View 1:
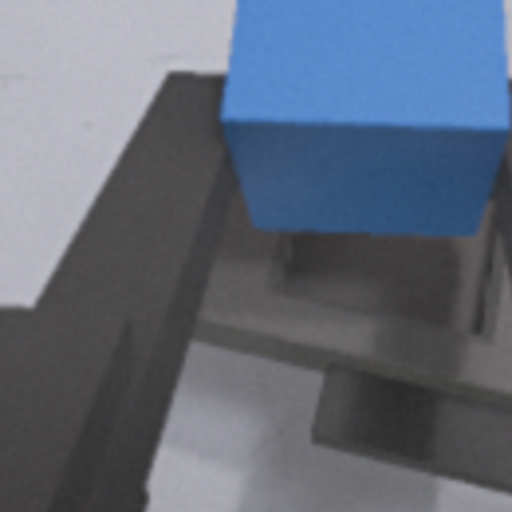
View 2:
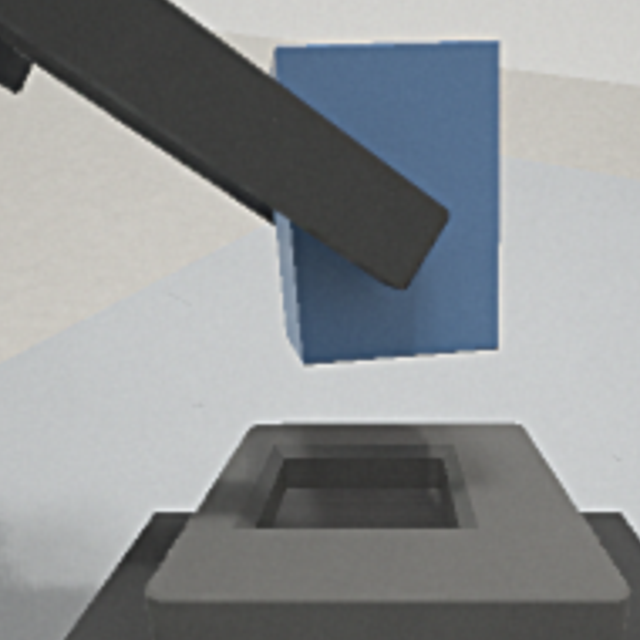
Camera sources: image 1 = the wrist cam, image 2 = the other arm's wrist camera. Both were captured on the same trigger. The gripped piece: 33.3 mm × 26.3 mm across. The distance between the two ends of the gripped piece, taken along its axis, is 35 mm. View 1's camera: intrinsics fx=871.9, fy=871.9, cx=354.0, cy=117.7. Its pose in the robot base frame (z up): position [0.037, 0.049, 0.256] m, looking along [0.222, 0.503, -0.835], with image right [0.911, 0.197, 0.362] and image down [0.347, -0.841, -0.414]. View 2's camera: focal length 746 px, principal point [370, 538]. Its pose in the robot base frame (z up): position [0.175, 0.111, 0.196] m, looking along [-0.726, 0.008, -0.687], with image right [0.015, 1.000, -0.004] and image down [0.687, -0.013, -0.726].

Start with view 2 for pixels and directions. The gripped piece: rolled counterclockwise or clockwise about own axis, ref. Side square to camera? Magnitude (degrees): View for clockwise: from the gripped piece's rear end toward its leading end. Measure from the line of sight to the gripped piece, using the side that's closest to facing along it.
Counterclockwise, 10°

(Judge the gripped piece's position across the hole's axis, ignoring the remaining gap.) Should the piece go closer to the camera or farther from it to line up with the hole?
Closer

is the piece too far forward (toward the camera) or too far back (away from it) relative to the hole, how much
too far back, 6 mm

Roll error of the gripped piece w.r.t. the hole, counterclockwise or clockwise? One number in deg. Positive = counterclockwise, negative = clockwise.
11

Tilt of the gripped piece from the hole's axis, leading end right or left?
Right

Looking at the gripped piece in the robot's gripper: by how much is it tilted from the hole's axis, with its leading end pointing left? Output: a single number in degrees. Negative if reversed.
-3

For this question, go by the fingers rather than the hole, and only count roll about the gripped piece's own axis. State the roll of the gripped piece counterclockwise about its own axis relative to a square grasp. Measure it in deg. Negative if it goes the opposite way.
0

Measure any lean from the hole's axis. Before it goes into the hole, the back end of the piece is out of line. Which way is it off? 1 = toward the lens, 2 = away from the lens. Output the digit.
2

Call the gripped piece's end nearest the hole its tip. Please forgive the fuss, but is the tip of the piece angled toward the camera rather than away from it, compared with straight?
Yes
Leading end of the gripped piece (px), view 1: [367, 154]
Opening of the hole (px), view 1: [396, 231]
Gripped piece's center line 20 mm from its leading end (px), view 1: [368, 91]
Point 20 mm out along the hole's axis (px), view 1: [404, 179]
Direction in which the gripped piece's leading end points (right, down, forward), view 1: [0.01, 0.47, 0.88]
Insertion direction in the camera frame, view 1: [-0.03, 0.51, 0.86]
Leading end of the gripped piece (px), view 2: [379, 342]
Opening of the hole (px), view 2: [360, 479]
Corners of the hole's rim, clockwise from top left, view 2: [283, 447], [443, 447], [462, 522], [250, 522]
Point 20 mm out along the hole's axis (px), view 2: [358, 347]
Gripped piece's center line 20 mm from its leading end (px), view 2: [372, 198]
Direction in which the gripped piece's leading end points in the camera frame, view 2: [0.06, 0.93, 0.37]
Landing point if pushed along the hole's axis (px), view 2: [380, 466]
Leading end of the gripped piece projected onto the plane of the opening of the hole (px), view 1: [363, 207]
